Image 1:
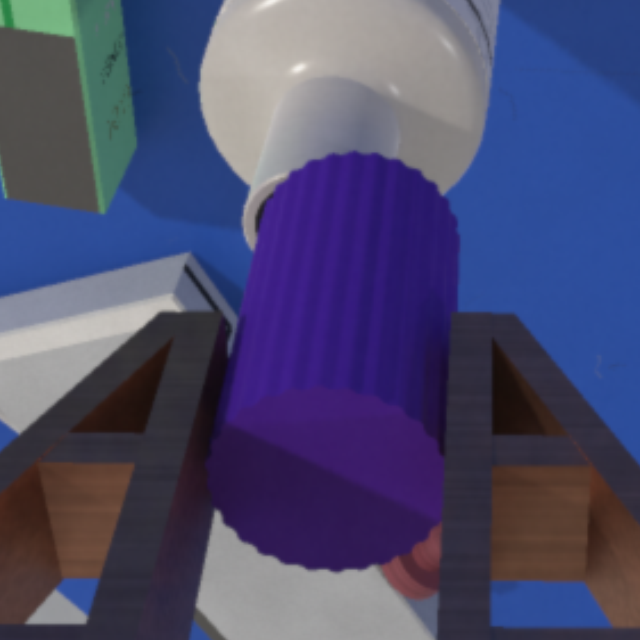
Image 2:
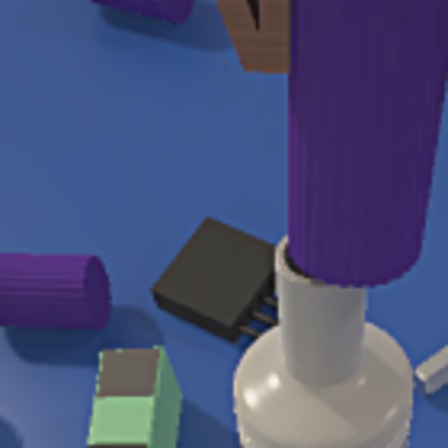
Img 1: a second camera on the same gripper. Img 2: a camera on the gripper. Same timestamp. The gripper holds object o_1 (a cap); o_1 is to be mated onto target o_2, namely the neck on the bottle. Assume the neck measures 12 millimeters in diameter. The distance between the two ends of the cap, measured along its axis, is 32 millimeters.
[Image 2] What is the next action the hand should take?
Tilt the cap's back end 3 degrees left and 4 degrees toward the camera, pivoting on its leading end. Move the cap 4.3 mm left. Then guide it straight on.
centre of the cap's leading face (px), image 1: (360, 238)
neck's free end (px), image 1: (311, 230)
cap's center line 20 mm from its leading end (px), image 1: (341, 381)
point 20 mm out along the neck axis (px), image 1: (273, 384)
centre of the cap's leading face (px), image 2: (354, 244)
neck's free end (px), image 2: (321, 252)
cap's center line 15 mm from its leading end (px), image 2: (365, 106)
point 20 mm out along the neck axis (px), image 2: (318, 68)
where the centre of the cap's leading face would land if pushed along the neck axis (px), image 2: (354, 251)
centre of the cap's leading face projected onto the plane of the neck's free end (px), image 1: (361, 232)

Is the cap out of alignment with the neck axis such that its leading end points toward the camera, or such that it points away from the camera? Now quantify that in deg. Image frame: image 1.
away, 4 degrees

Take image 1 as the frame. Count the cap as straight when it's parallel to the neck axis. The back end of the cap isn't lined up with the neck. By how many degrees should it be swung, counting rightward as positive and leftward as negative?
-2°
